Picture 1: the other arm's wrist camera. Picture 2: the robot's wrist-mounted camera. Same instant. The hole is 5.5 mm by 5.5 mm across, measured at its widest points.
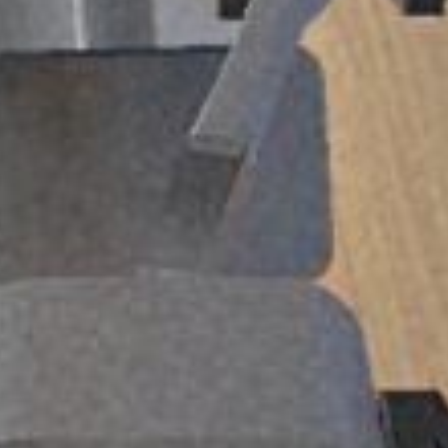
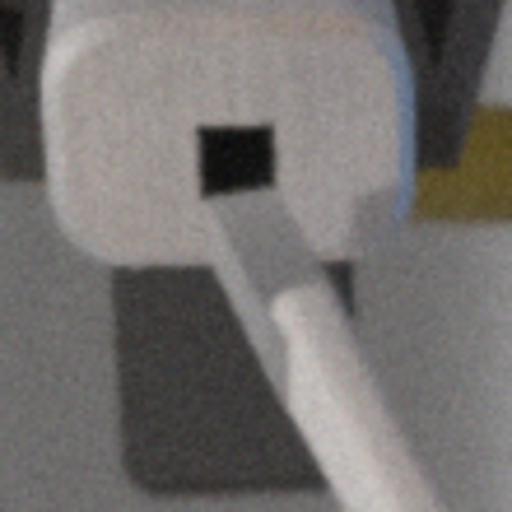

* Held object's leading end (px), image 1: (167,294)
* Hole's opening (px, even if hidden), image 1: (167,379)
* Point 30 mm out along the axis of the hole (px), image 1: (166,197)
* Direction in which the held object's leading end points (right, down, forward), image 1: [-0.24, 0.64, -0.73]
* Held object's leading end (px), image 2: (242,222)
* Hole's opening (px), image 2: (237,162)
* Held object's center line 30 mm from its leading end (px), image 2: (380,480)
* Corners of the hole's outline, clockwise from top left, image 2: (197,127), (273,125), (276,197), (201,199)
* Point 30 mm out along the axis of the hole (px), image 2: (248,317)
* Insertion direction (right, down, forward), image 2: [-0.14, -0.49, 0.86]
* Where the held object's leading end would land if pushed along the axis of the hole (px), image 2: (237,161)
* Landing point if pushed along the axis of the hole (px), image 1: (168,380)
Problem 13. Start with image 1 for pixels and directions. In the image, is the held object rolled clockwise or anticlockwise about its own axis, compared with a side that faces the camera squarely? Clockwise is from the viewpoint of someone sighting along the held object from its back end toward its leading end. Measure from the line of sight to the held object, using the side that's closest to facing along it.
Clockwise
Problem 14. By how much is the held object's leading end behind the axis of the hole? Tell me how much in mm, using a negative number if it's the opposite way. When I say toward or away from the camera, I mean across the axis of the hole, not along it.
+0.1
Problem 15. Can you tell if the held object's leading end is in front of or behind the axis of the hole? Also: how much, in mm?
Behind, 0.1 mm
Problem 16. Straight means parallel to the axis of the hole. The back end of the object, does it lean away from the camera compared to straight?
No
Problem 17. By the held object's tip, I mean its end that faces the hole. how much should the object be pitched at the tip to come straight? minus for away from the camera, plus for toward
+12°
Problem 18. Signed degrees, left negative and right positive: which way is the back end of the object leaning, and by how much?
+14°
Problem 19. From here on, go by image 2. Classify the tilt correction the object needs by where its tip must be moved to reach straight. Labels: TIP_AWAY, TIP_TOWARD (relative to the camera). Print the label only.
TIP_AWAY
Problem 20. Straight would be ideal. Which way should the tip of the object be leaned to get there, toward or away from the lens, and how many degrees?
Away from the lens, 13°
